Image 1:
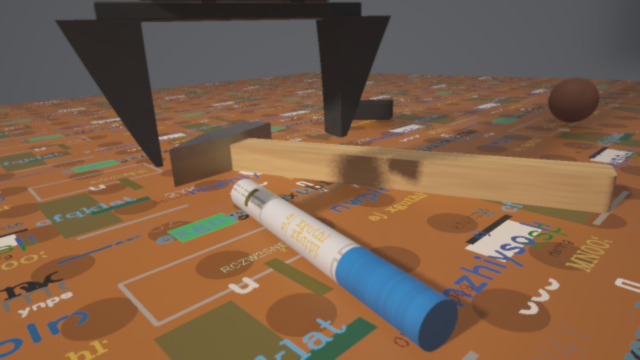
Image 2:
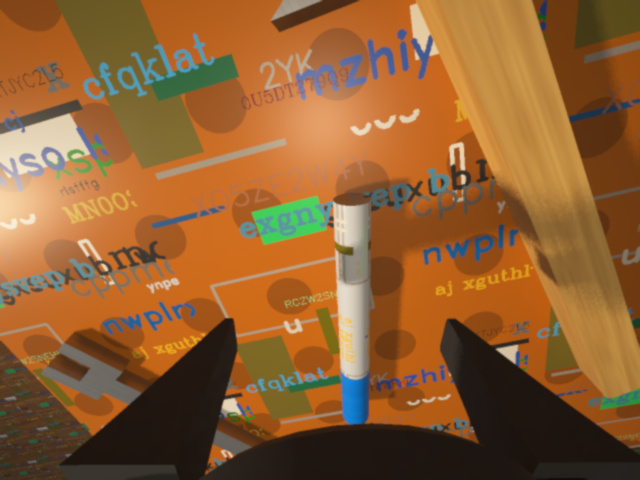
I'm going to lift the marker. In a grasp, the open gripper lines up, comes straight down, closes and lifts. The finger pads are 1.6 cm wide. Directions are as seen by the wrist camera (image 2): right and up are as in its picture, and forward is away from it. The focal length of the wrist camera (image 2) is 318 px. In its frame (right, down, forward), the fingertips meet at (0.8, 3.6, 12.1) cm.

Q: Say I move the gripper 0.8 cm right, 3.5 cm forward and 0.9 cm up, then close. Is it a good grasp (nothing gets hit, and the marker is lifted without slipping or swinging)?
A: Yes
